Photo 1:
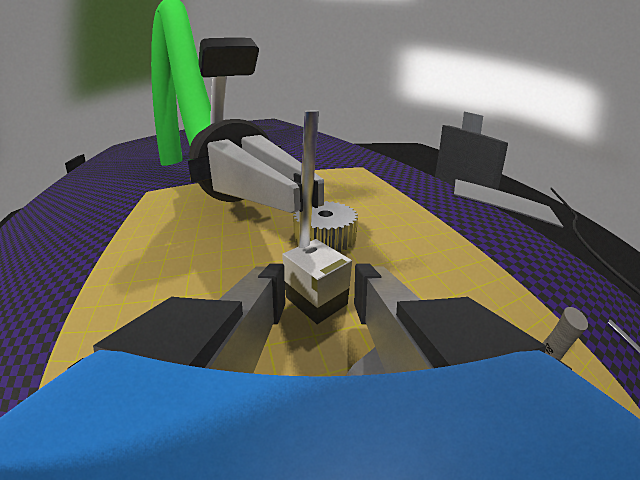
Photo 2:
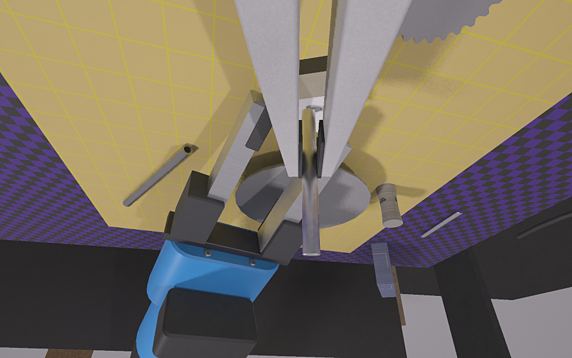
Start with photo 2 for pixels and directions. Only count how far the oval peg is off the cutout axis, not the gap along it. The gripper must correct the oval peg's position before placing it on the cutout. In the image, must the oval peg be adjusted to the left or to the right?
To the right

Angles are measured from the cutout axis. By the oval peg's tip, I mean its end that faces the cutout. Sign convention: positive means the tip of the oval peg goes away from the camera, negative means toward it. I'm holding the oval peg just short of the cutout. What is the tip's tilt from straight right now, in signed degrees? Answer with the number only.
-6.1

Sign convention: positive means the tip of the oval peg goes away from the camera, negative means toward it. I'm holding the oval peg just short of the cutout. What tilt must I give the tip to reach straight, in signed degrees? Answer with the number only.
6.1

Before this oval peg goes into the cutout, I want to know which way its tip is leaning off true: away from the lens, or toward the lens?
Toward the lens

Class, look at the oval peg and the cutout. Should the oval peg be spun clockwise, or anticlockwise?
anticlockwise

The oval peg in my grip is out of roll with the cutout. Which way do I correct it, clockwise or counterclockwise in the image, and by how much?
Counterclockwise, by 9.0°.

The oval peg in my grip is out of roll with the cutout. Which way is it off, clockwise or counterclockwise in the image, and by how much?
Clockwise, by 9.0°.

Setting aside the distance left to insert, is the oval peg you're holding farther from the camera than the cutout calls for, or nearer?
Nearer

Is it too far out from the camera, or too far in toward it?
Too far in toward the camera, 2.6 mm.

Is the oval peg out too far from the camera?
No
